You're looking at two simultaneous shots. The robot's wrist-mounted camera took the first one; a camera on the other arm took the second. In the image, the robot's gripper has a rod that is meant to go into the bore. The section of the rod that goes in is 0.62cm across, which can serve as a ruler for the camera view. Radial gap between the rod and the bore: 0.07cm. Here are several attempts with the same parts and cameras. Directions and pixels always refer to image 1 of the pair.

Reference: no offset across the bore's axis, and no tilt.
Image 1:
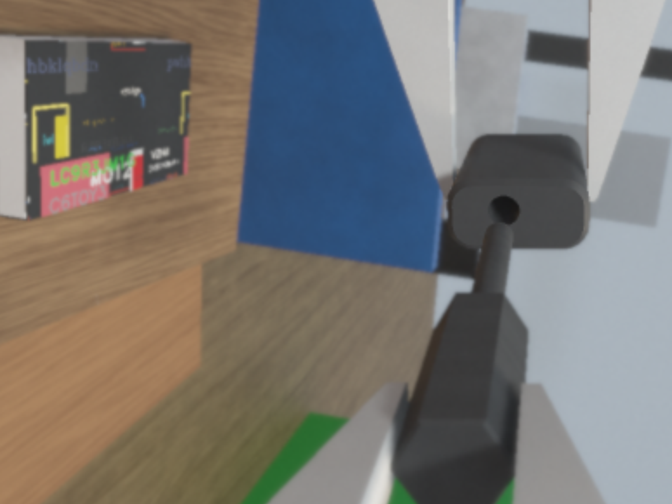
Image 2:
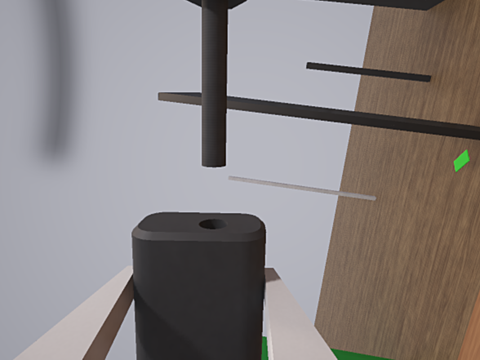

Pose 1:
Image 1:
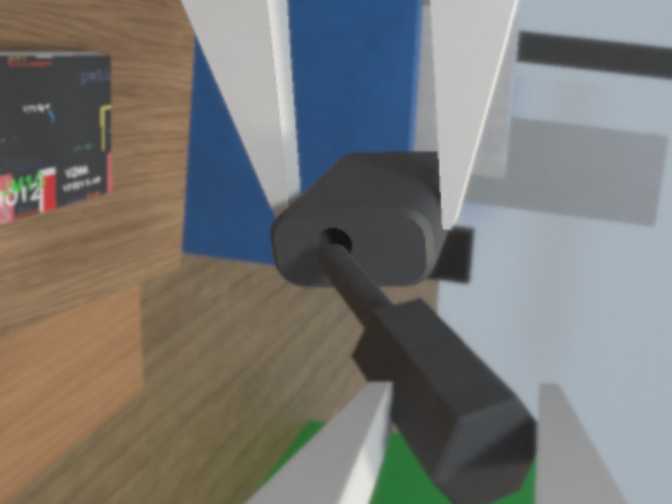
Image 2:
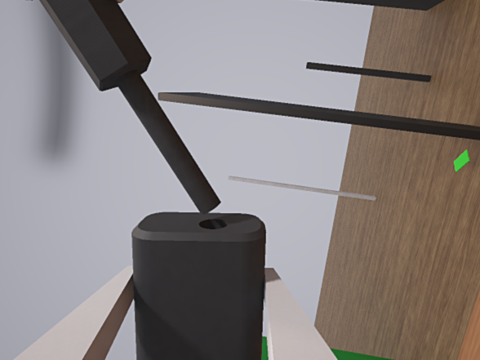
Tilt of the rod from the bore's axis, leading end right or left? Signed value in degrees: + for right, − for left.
-32
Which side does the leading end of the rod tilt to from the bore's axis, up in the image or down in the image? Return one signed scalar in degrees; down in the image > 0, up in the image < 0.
1
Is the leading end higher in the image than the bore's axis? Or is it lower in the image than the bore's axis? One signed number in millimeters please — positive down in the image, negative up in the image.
1.5
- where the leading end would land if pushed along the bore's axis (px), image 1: (338, 250)

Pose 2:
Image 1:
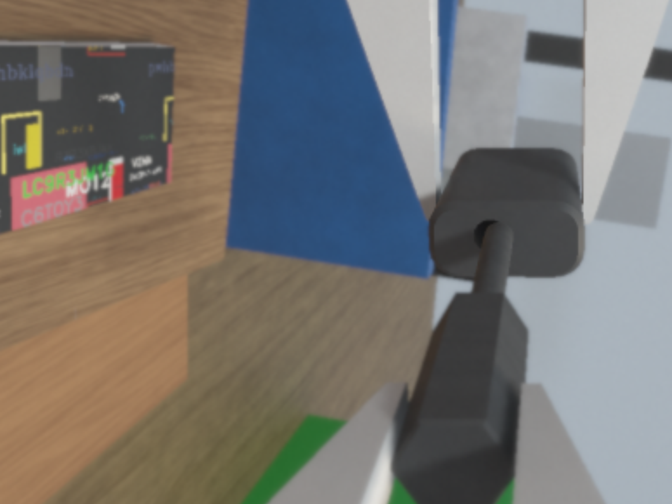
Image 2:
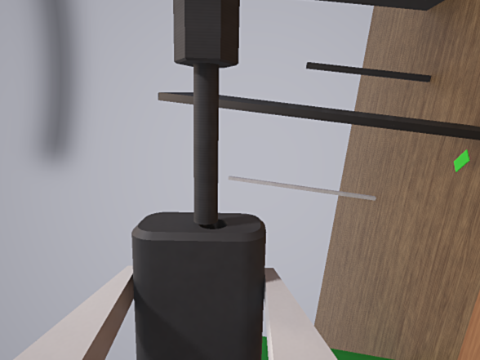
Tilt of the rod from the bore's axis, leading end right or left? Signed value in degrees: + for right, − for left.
0
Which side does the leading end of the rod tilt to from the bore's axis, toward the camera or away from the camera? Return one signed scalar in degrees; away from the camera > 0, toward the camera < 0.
0
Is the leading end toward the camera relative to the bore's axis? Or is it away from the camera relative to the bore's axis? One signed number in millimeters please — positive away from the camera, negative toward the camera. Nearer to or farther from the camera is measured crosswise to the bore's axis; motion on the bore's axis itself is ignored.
-0.9
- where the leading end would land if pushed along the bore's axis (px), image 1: (499, 233)

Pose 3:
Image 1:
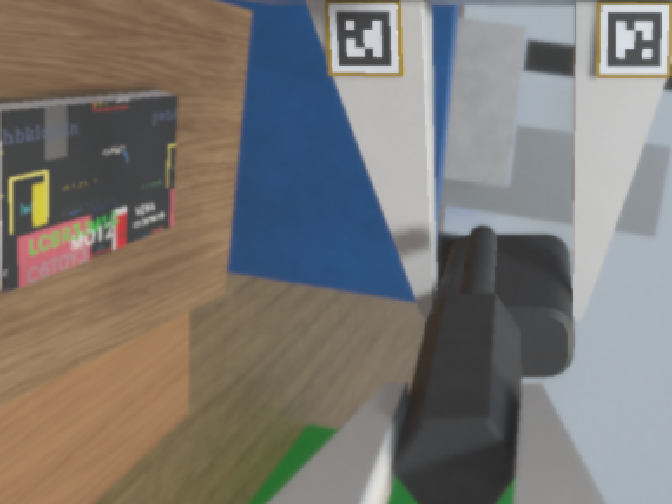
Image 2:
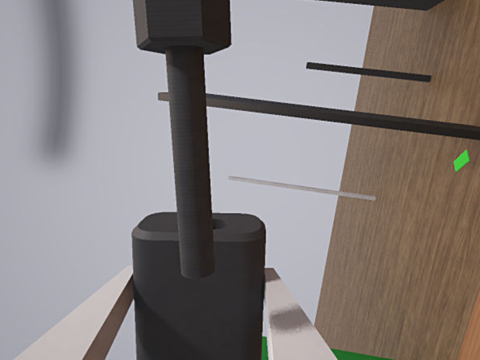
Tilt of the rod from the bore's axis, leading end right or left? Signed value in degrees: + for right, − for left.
-3
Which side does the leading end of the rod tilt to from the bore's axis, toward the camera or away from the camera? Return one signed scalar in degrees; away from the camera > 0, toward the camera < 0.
1
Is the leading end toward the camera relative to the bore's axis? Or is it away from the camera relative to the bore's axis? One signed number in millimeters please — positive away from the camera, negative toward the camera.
-24.7
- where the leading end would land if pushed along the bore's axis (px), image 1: (482, 237)

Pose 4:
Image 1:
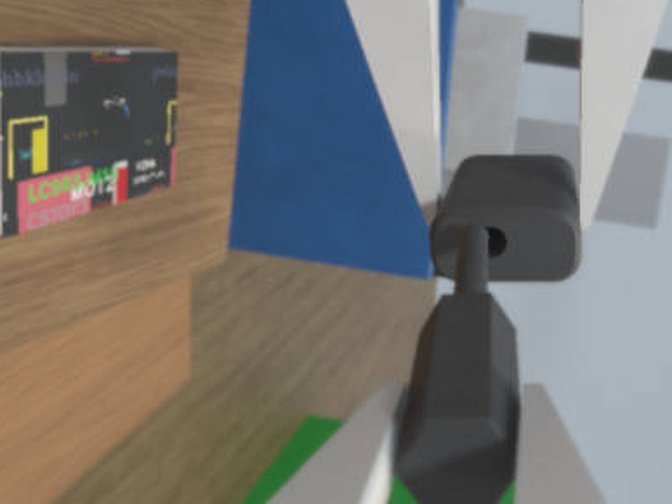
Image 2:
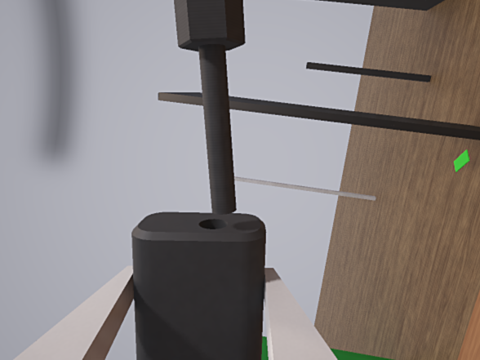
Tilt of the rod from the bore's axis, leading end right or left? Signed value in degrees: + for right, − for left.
-5
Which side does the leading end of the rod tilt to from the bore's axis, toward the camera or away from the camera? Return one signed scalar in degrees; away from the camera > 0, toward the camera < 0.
1
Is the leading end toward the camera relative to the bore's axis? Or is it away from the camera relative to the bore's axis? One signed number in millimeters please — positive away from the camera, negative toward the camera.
-2.4
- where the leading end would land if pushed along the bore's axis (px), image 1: (476, 228)
